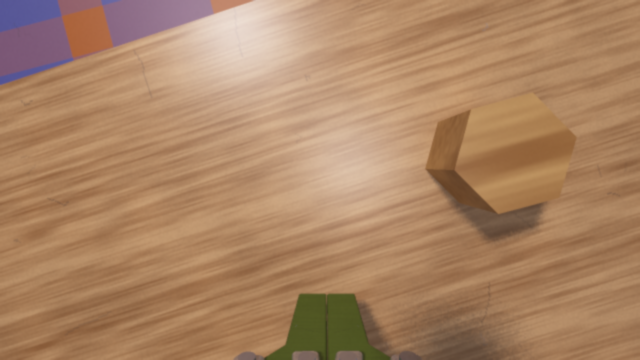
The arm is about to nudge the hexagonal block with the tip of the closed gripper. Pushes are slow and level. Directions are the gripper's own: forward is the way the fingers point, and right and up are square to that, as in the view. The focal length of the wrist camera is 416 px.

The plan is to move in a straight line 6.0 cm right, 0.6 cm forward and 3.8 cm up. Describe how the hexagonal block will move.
It slides, and turns counterclockwise by about 35° (seen from above).

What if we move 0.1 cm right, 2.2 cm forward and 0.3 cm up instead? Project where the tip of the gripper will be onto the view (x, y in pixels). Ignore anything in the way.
(328, 283)

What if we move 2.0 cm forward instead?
(326, 291)

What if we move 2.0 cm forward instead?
(326, 291)

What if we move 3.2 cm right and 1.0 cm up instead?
(419, 291)
